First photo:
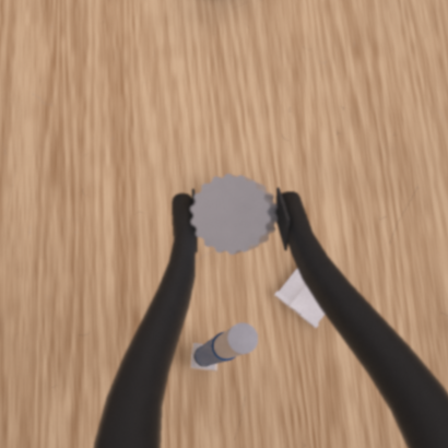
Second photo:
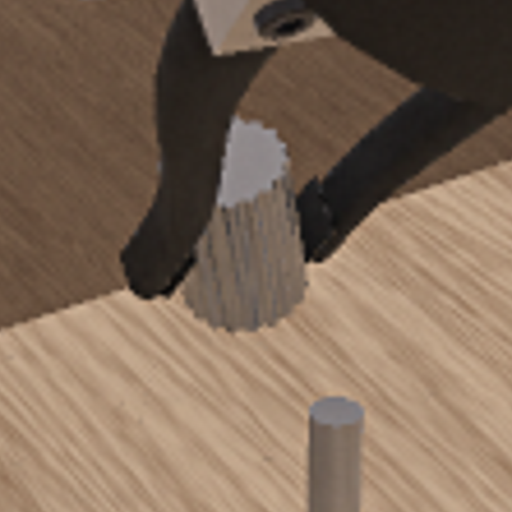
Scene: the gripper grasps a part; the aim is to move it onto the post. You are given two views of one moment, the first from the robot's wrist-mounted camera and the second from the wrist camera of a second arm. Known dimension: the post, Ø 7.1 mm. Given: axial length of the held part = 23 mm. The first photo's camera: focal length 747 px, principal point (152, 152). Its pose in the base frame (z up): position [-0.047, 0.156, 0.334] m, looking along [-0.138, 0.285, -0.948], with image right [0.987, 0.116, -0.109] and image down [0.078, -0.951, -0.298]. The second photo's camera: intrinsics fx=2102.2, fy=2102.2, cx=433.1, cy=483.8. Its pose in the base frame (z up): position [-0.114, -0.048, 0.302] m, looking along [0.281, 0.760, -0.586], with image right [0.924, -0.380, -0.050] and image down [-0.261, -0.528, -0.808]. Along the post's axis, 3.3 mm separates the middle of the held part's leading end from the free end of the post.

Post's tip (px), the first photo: (243, 338)
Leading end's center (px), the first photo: (243, 214)
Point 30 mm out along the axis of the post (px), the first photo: (259, 330)
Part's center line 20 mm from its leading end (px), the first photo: (231, 213)
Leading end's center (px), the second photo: (246, 288)
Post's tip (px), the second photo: (336, 411)
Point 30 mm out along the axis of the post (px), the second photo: (341, 198)
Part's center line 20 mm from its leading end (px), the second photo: (225, 179)
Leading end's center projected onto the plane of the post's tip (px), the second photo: (246, 309)
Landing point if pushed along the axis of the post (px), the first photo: (241, 216)
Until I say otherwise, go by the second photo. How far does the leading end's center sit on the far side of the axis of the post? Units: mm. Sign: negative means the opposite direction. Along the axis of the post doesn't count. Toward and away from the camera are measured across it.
26.4
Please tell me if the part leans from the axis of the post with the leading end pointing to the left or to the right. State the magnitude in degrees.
Right, 7°
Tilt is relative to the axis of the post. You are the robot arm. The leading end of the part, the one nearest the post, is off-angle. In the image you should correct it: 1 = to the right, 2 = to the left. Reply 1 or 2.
2
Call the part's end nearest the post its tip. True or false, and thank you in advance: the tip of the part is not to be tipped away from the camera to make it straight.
True
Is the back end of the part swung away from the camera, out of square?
No
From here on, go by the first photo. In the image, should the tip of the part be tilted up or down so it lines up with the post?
down
